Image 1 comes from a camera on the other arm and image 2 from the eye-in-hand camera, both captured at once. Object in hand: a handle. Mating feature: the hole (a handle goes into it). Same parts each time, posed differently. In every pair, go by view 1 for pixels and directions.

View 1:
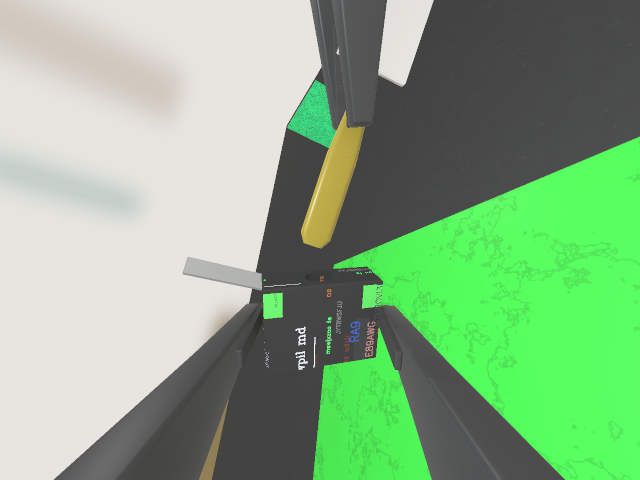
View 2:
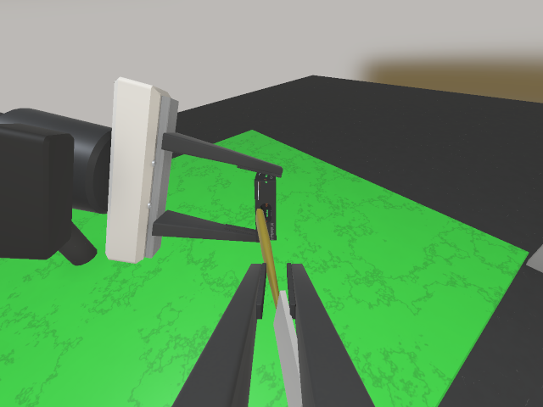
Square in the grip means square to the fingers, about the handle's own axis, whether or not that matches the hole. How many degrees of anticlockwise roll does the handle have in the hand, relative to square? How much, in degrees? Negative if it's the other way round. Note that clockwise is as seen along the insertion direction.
-6.6
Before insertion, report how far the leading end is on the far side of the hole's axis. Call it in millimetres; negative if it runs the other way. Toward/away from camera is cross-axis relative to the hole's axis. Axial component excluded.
-6.3
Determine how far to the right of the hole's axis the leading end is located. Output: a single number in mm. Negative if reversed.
-5.3
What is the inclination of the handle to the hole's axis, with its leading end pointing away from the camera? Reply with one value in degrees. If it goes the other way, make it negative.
-14.4
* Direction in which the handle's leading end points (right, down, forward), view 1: [-0.32, 0.95, 0.02]

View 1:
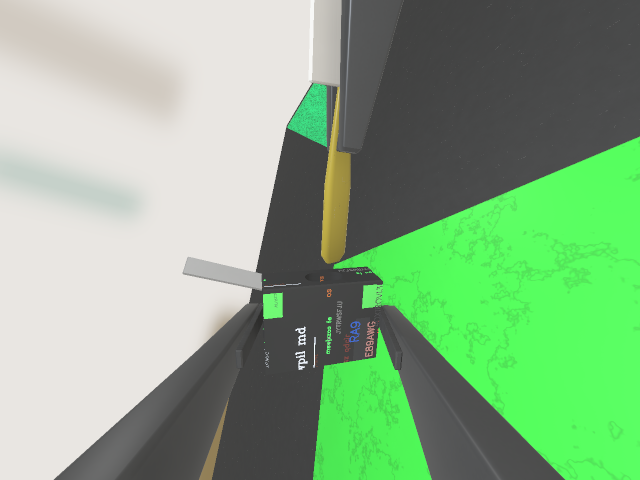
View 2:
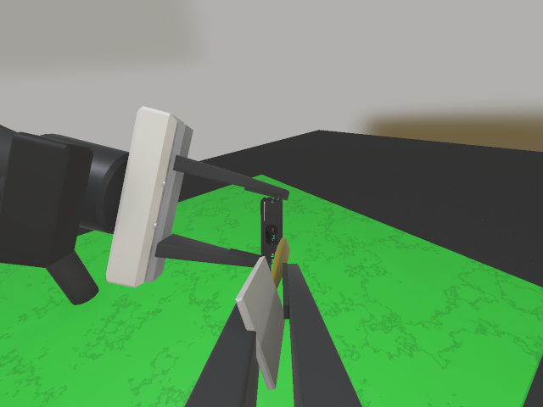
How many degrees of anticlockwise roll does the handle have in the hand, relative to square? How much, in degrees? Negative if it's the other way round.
18.8
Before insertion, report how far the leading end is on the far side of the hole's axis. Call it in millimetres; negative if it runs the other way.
12.3
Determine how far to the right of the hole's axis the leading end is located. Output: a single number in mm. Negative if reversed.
3.6
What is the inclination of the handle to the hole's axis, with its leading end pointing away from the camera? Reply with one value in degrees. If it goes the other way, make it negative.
6.2
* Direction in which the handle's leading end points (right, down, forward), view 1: [-0.05, 0.92, 0.38]
